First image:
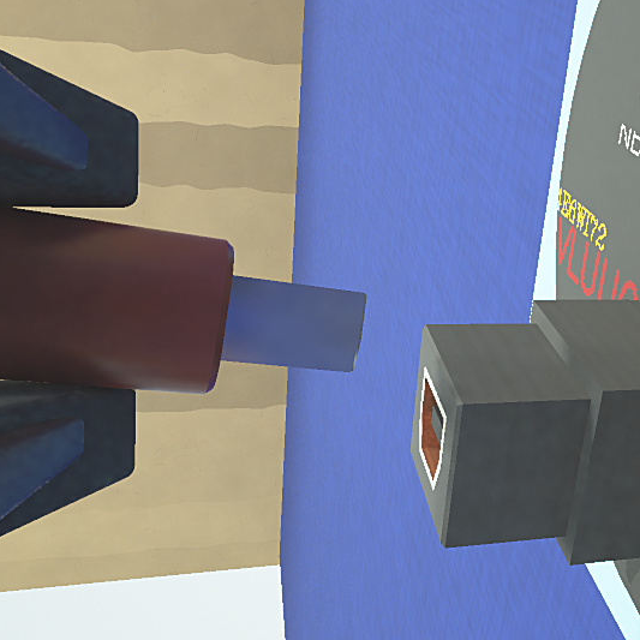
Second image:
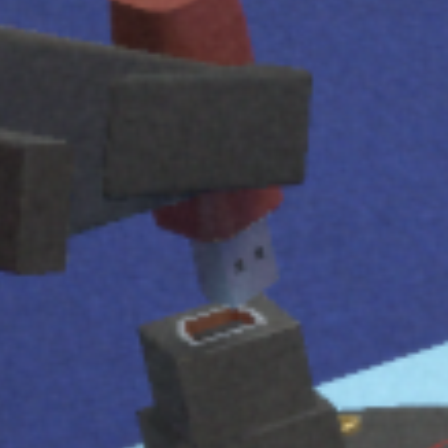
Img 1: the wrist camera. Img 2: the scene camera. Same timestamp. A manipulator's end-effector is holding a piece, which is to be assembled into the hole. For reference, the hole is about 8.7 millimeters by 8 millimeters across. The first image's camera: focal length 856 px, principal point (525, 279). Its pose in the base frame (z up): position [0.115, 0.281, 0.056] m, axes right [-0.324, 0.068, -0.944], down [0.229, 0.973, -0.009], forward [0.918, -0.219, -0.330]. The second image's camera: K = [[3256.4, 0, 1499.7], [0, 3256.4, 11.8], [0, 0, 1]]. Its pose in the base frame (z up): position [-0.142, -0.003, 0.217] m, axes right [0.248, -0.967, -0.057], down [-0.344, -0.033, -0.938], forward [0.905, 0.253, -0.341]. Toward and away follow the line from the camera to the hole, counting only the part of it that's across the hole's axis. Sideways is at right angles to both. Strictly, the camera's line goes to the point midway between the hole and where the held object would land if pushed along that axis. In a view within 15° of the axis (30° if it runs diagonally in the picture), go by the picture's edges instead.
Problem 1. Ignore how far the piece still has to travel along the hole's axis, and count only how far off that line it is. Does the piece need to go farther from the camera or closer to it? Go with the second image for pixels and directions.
Farther from the camera, by 10.8 mm.

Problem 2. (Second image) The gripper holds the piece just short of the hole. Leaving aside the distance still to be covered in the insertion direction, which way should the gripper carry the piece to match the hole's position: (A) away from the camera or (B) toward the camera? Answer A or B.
A

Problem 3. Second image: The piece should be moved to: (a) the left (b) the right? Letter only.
a

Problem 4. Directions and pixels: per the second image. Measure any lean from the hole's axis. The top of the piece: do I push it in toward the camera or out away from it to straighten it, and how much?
Out away from the camera, 10 degrees

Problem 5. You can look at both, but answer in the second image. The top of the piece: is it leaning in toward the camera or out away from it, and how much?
In toward the camera, 10 degrees

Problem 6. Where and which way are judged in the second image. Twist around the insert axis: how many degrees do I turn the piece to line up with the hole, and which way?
24°, clockwise
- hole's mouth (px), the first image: (431, 430)
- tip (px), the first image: (351, 331)
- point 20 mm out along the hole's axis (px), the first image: (222, 441)
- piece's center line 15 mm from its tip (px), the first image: (181, 312)
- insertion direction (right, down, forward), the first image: [0.94, 0.01, 0.33]
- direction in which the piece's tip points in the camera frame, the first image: [0.89, 0.14, 0.43]
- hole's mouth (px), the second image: (218, 323)
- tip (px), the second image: (236, 288)
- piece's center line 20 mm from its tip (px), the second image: (208, 160)
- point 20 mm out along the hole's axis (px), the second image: (189, 188)
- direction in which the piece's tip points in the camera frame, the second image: [0.00, 0.87, 0.49]
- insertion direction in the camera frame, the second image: [0.06, 0.94, 0.34]
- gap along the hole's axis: 8.7 mm
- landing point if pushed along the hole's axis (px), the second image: (249, 347)
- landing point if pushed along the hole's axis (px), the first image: (441, 330)
